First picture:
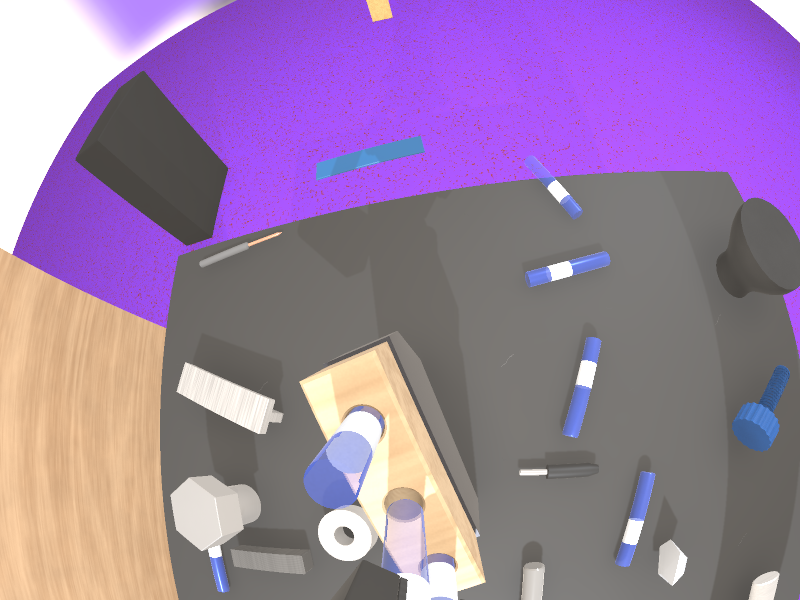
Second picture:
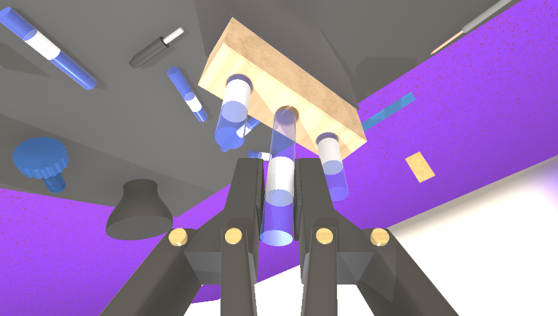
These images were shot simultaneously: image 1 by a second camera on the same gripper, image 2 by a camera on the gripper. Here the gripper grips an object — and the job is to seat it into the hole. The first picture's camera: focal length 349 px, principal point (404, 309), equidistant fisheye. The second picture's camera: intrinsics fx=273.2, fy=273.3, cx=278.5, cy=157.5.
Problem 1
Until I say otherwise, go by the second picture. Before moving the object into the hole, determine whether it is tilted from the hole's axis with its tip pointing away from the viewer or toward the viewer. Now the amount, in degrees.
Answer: 0°
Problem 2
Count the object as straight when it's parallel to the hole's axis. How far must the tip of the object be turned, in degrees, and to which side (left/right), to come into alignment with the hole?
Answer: 3 degrees, left
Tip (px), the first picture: (405, 512)
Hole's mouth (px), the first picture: (403, 505)
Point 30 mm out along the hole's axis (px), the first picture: (395, 569)
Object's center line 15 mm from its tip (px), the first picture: (404, 542)
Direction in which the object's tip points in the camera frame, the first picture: [0.00, -0.01, 1.00]
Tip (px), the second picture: (285, 117)
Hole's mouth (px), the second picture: (287, 116)
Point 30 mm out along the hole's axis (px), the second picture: (288, 158)
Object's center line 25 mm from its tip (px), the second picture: (282, 152)
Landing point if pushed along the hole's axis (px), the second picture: (285, 114)
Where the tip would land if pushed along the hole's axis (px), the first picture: (405, 508)
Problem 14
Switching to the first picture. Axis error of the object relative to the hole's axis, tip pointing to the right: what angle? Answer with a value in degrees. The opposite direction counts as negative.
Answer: -3
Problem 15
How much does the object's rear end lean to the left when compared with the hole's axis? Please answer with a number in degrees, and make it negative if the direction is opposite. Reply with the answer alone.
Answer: -3
